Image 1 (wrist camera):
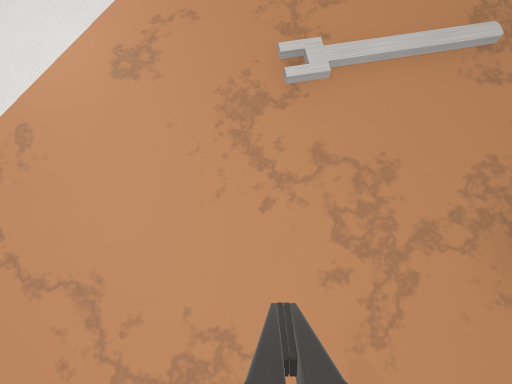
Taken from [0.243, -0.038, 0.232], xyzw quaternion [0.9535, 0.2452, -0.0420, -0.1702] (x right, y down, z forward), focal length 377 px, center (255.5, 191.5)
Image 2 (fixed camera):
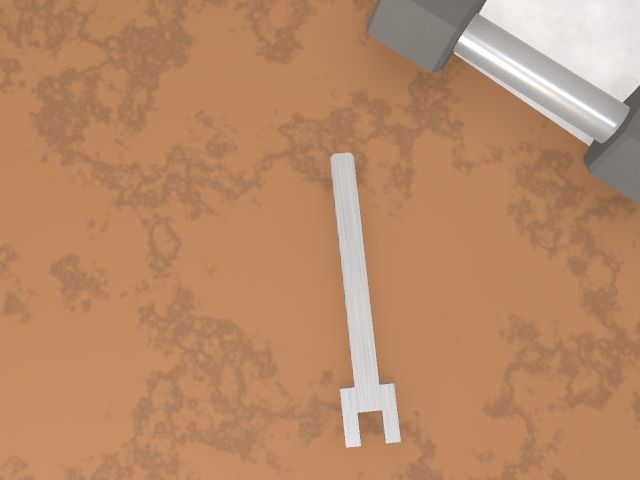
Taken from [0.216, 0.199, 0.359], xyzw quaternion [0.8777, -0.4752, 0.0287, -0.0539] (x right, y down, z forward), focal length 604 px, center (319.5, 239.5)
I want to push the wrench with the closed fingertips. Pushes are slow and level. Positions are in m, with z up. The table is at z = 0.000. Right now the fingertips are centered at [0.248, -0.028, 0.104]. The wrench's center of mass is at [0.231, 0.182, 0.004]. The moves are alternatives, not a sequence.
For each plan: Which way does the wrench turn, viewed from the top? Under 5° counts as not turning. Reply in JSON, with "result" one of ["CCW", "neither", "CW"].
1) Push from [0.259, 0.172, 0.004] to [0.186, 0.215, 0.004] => {"result": "CCW"}
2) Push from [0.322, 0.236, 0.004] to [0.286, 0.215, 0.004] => {"result": "neither"}
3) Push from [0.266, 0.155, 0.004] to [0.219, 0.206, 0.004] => {"result": "CCW"}
